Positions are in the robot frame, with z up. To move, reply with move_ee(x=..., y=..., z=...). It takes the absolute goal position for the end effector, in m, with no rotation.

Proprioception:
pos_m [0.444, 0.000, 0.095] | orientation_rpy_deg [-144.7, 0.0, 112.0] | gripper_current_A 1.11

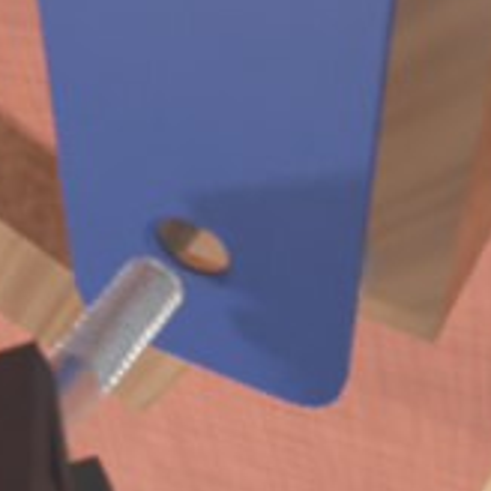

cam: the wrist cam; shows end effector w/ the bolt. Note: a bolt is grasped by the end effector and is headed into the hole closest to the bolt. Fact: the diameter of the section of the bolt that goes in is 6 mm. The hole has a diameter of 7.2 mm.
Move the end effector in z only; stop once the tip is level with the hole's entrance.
move_ee(x=0.444, y=0.000, z=0.091)
